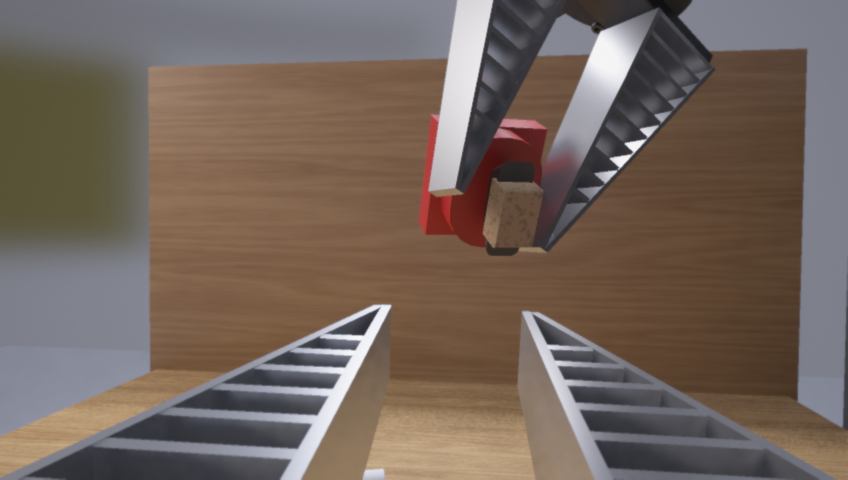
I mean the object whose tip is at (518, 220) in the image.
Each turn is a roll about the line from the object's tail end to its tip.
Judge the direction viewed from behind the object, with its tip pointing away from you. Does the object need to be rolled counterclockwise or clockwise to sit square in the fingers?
Counterclockwise
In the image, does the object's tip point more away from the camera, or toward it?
Toward
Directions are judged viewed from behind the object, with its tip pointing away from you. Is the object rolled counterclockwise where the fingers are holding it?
No
